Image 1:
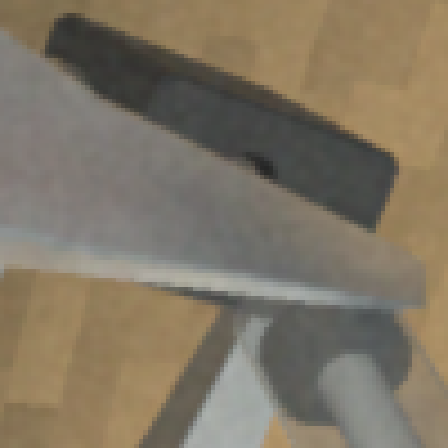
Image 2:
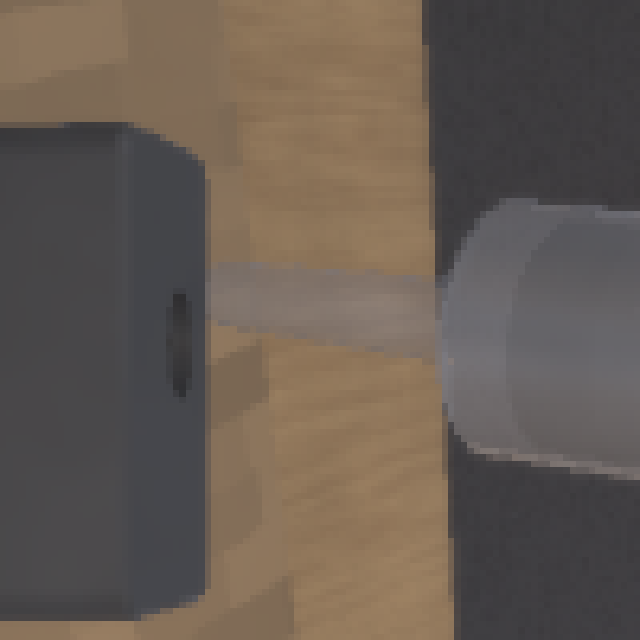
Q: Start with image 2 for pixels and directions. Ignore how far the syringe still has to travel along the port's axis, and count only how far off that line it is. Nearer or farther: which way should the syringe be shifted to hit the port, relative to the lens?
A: Nearer
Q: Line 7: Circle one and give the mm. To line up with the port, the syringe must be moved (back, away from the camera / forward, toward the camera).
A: Forward, toward the camera, 1.4 mm
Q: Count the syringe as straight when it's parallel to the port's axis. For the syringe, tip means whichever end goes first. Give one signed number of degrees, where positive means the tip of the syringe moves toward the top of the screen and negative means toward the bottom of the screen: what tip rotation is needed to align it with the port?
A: -7
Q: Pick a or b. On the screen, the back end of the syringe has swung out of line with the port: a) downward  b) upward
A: a
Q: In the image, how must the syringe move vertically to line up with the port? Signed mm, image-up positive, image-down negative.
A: -3.6 mm
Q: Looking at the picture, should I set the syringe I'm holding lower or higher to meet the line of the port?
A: lower
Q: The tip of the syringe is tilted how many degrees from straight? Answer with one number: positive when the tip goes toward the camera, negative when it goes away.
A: -24°
